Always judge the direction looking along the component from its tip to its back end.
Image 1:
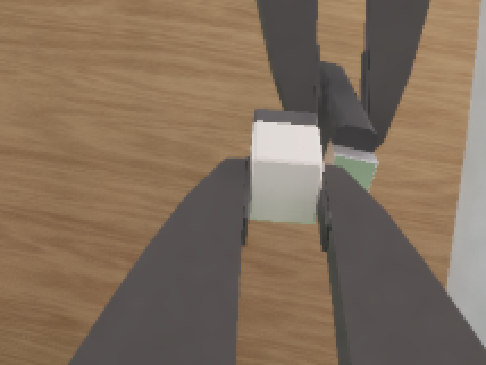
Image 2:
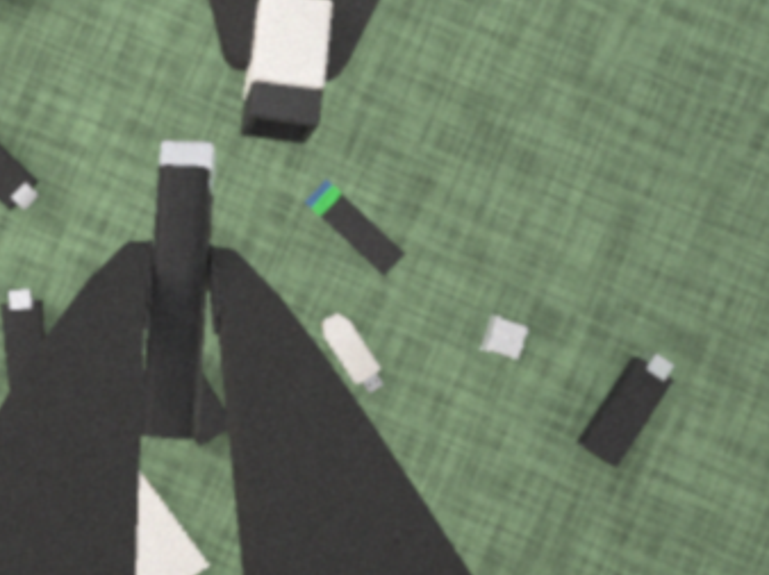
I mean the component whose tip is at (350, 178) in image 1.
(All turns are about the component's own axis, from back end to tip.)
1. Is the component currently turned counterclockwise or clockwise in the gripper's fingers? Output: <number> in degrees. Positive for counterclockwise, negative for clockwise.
-10
